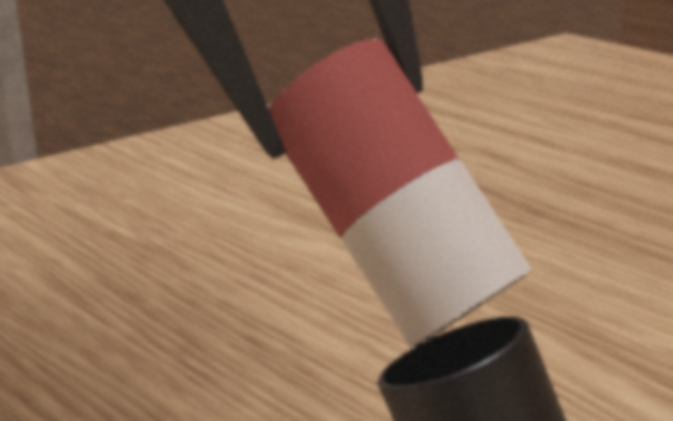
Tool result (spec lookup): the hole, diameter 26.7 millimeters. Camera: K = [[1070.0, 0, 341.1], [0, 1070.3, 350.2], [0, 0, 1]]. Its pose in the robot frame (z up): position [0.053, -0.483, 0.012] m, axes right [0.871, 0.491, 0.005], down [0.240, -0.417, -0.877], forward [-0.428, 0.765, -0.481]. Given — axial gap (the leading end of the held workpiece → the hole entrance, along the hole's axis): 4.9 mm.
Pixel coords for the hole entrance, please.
(450, 350)
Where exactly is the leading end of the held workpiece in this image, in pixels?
(471, 311)
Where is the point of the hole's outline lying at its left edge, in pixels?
(383, 378)
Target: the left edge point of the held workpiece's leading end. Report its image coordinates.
(411, 349)
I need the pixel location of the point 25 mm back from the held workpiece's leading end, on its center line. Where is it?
(397, 195)
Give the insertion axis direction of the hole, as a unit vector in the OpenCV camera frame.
[0.40, 0.89, 0.23]
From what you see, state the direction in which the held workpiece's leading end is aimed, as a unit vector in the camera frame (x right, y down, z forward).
[0.54, 0.84, -0.05]
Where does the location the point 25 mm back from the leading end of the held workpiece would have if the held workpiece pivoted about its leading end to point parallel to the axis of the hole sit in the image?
(419, 183)
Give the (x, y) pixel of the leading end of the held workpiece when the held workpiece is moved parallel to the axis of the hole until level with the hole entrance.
(481, 335)
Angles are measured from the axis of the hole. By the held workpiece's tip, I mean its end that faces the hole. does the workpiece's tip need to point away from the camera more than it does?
yes
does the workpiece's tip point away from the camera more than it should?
no
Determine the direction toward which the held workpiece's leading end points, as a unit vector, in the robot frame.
[0.69, -0.13, -0.71]
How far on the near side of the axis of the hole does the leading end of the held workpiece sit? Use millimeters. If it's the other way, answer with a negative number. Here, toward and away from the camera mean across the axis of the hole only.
-2
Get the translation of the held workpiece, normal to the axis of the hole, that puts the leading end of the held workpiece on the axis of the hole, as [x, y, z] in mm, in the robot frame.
[-3.8, -4.9, -2.0]
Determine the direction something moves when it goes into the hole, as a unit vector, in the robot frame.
[0.46, 0.00, -0.89]
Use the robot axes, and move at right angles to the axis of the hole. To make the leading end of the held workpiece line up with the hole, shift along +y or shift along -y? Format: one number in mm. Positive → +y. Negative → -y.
-5
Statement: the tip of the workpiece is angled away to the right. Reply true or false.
true
